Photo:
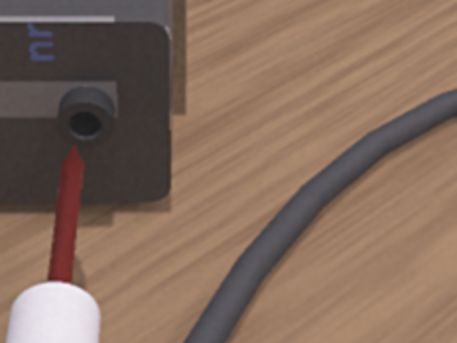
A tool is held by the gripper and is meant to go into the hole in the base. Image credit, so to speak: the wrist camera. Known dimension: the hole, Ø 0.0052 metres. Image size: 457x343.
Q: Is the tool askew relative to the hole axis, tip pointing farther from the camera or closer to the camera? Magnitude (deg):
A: 2° farther

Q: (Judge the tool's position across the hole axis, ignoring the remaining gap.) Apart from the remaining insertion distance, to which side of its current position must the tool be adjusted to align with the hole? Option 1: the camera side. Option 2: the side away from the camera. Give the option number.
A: 2

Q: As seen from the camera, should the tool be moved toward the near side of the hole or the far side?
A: far
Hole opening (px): (84, 125)
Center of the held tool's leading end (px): (74, 147)
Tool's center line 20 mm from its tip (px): (65, 225)
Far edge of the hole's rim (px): (83, 137)
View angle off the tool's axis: 35°
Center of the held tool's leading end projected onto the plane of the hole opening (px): (78, 121)
